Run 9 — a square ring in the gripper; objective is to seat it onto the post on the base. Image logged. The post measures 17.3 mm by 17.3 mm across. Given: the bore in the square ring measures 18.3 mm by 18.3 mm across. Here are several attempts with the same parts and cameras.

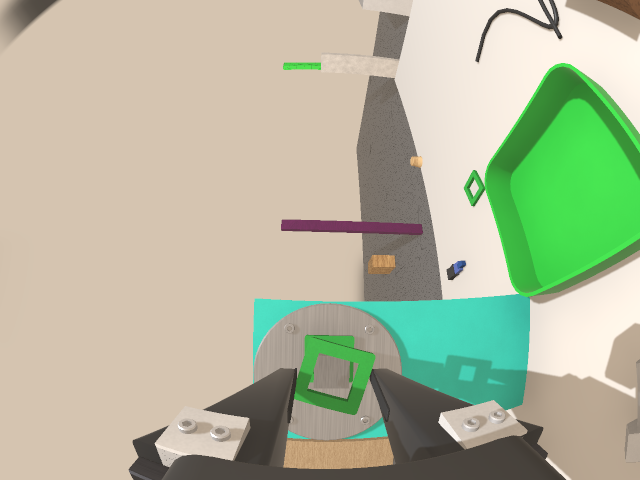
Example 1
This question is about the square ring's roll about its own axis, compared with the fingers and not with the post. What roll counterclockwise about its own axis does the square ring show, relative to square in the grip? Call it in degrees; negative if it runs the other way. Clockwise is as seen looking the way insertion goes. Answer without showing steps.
-15.4
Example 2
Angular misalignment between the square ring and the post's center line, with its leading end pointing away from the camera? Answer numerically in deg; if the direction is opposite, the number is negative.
+3.3
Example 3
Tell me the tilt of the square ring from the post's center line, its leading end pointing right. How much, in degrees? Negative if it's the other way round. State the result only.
+2.3
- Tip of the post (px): (331, 372)

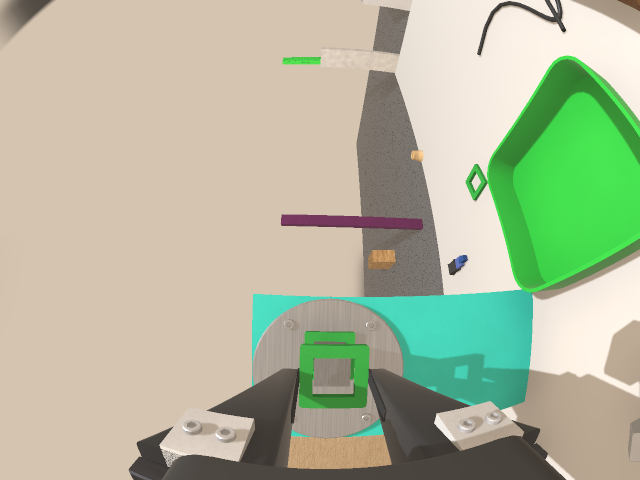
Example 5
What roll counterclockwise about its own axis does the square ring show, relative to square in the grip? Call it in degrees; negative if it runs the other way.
0.0
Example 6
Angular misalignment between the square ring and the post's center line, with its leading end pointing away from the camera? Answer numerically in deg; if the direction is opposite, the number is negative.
0.0
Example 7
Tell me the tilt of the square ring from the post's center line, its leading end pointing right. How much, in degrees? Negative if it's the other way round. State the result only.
0.0
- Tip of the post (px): (332, 370)

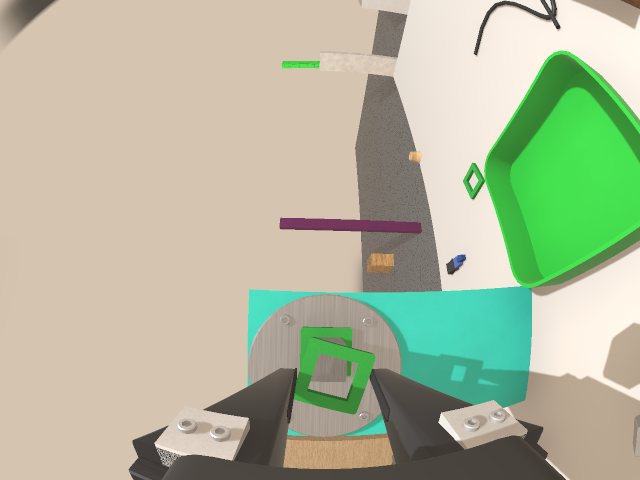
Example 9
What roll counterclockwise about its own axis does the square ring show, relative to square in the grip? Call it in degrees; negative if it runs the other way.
-16.0
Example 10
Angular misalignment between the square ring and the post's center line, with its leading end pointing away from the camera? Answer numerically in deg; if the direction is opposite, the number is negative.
+1.1
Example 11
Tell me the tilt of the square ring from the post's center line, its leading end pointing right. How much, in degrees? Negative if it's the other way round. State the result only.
-0.5
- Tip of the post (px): (328, 364)

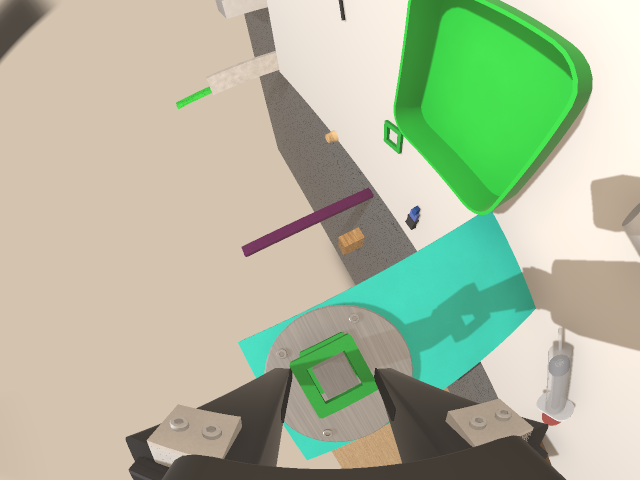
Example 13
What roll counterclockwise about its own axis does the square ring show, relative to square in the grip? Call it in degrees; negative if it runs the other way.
+28.5
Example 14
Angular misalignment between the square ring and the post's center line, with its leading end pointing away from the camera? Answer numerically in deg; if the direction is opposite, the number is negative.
+1.6
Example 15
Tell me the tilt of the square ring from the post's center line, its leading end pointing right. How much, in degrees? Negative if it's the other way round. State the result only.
-2.3
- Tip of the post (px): (336, 377)

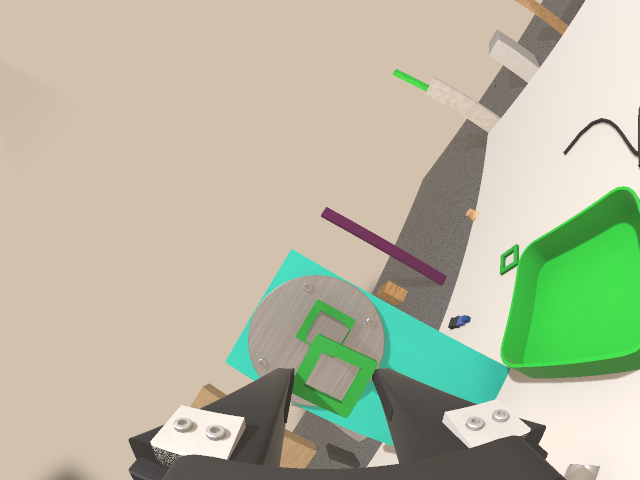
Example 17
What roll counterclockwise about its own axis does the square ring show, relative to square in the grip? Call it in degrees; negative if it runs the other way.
-25.4
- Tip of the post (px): (327, 335)

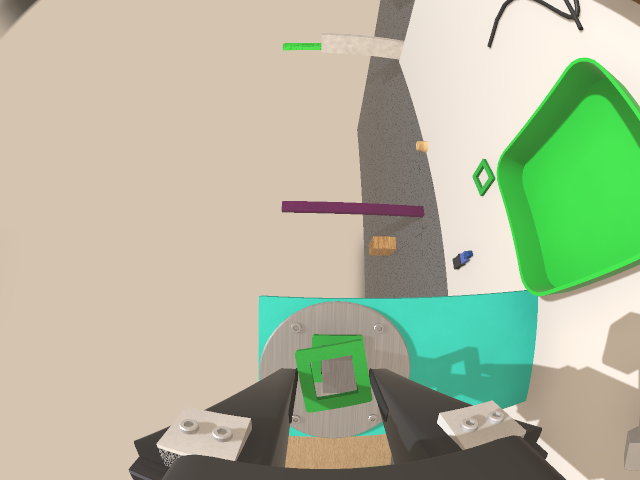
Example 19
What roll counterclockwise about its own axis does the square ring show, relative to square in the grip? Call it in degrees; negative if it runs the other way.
+11.1
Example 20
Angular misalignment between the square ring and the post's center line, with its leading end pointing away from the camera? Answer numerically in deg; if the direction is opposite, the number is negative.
+3.1
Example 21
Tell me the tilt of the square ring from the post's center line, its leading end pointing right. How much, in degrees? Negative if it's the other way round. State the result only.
-0.7
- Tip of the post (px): (341, 377)

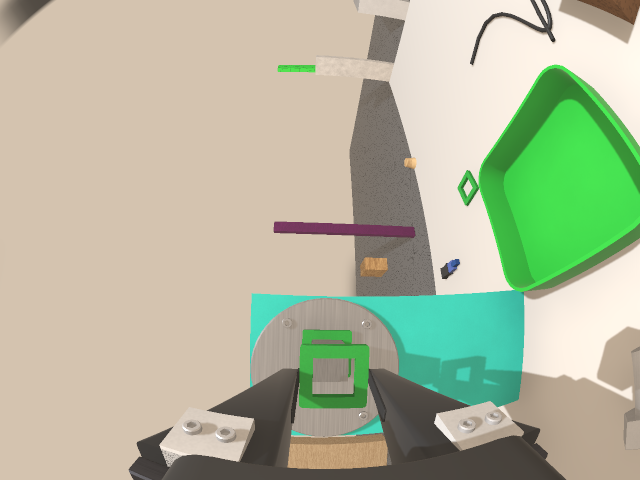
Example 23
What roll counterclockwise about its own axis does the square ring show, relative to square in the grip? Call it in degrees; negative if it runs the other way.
0.0
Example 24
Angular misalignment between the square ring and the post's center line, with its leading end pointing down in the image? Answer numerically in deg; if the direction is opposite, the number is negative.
-1.8
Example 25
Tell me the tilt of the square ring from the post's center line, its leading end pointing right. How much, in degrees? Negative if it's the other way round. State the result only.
+1.8
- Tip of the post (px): (330, 365)

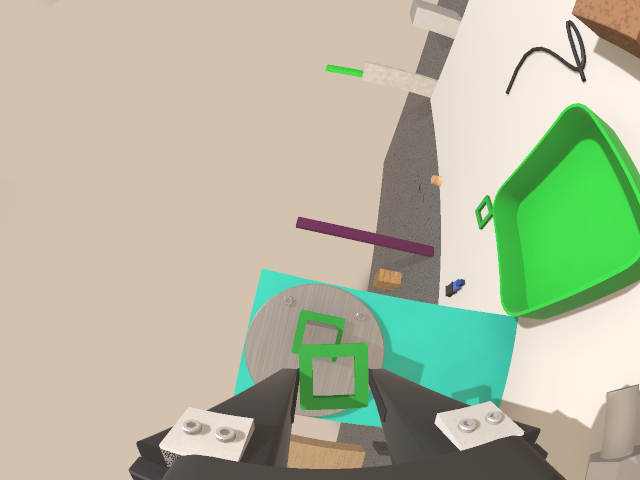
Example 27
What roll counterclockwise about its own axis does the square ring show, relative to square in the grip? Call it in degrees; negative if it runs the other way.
+2.3
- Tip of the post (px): (318, 342)
